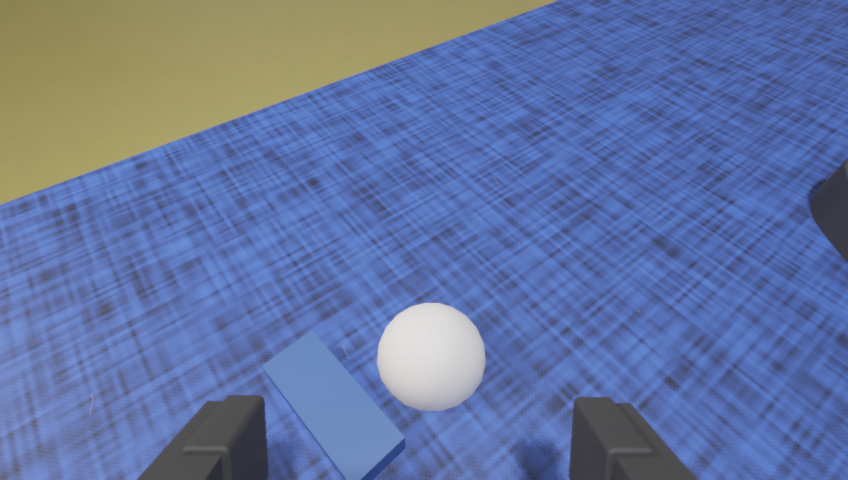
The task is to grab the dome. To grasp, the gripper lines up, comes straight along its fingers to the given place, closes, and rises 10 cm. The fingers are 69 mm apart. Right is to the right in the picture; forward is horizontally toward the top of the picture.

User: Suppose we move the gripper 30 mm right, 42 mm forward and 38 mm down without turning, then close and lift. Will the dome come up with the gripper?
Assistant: No.

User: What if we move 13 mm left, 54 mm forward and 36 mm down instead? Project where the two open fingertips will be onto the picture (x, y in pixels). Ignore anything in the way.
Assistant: (288, 313) and (477, 315)

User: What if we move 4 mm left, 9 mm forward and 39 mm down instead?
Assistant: (291, 446) and (517, 447)

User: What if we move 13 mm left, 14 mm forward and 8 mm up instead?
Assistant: (216, 362) and (510, 364)

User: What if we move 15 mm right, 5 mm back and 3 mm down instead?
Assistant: (334, 464) and (639, 465)
